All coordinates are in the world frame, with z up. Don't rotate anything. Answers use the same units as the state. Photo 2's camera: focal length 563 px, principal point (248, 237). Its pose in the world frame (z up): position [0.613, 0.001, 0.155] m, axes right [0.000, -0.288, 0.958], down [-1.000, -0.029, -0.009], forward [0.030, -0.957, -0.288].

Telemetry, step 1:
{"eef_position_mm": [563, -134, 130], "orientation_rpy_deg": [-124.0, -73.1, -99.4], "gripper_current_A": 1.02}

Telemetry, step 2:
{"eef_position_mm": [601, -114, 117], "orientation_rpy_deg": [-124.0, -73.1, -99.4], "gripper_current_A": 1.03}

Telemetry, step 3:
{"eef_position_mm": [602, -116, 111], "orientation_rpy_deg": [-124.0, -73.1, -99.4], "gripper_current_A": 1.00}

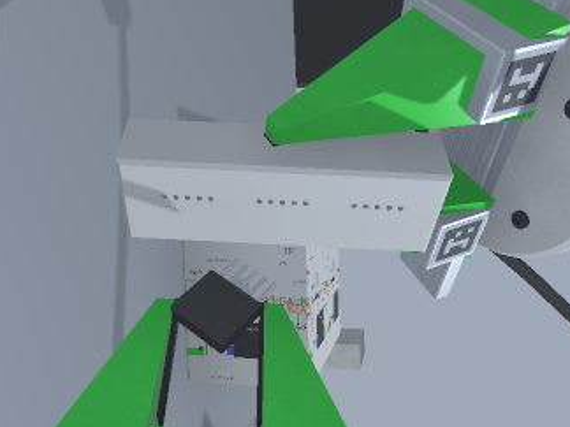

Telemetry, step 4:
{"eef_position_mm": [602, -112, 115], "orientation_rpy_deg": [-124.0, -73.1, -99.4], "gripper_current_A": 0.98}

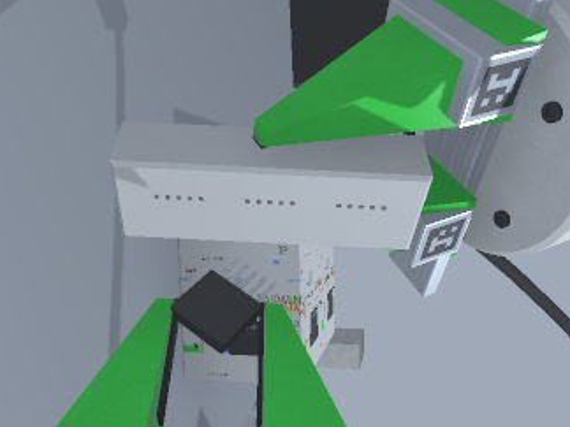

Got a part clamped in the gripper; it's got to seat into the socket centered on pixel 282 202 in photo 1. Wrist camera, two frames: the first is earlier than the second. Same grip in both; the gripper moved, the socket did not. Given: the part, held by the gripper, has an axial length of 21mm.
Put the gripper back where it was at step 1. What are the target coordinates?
[563, -134, 130]
